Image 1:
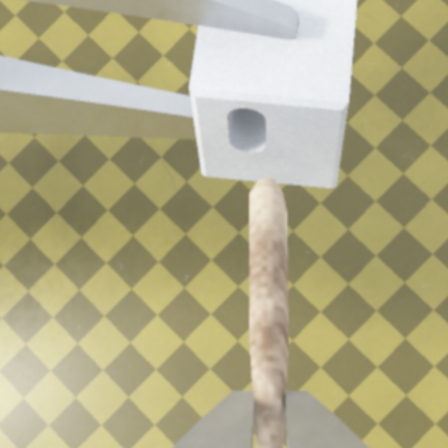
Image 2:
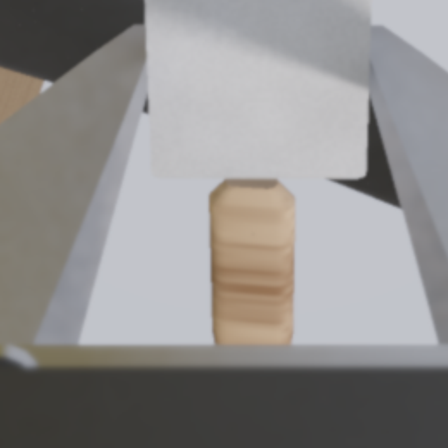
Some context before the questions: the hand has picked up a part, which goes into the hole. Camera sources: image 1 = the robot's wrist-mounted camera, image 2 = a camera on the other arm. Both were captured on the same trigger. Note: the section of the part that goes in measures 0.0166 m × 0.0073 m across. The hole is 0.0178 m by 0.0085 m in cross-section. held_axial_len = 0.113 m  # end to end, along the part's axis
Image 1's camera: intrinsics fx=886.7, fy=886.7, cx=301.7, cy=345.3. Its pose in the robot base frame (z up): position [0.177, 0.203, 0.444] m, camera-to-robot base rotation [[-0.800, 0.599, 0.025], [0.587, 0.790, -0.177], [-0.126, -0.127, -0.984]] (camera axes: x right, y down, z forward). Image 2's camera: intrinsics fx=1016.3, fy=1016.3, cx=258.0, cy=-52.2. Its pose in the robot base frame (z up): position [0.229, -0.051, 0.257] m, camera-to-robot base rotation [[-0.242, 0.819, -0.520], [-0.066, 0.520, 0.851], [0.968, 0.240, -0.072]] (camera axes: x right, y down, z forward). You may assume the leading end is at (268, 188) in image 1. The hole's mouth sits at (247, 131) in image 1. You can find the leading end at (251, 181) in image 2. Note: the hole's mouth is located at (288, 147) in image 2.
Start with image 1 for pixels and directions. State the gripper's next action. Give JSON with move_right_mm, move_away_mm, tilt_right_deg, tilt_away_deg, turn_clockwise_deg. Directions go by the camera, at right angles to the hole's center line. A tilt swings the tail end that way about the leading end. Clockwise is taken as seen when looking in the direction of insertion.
{"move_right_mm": -6.3, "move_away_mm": -6.1, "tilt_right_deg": -6, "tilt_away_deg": 0, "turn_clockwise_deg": 6}

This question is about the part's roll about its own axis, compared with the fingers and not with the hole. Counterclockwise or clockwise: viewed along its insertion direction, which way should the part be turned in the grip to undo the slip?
It should be turned clockwise in the grip.

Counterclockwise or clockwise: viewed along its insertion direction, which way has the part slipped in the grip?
It has slipped counterclockwise in the grip.

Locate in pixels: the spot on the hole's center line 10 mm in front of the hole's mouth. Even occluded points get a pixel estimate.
(242, 170)

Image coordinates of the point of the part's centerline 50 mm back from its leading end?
(269, 403)

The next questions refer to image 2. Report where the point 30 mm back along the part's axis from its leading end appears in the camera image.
(252, 305)

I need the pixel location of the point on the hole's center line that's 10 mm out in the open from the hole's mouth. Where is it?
(287, 196)

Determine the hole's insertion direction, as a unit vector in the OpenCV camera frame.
[0.00, -0.95, -0.30]

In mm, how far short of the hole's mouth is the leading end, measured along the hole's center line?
10.3 mm

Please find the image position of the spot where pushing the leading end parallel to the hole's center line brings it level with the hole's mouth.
(251, 131)

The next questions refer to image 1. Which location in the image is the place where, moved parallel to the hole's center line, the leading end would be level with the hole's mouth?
(273, 149)
